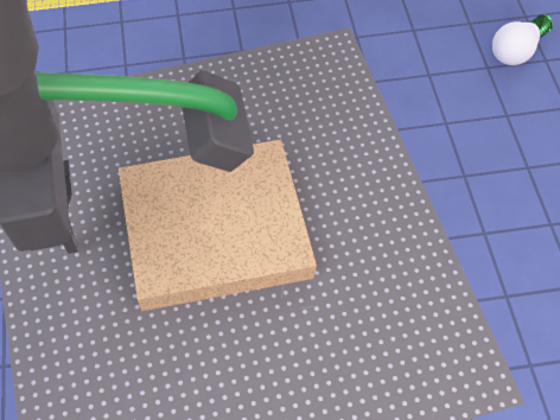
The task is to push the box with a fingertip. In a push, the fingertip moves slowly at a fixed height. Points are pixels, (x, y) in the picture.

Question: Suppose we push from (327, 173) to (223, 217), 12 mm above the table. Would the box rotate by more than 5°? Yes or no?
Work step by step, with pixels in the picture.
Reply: In the picture, it goes mostly left.
The center of mass is at (214, 222).
The push's line passes through the center of mass.
Pushing left, through the center of mass, slides it with almost no turn.
Answer: No
